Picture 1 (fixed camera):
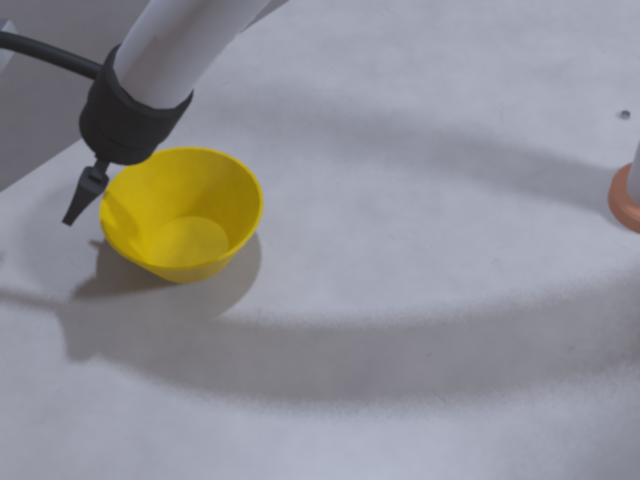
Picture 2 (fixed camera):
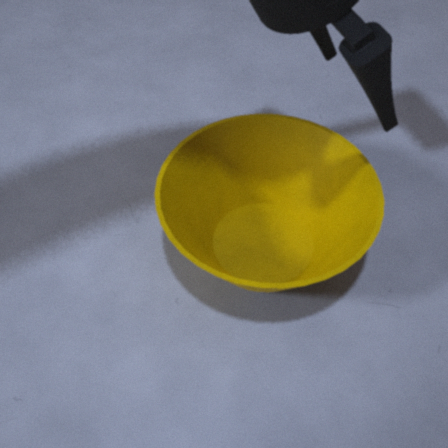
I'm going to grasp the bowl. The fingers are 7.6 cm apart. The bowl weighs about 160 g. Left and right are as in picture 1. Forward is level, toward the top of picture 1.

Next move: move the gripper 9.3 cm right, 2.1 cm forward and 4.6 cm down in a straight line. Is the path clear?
Yes
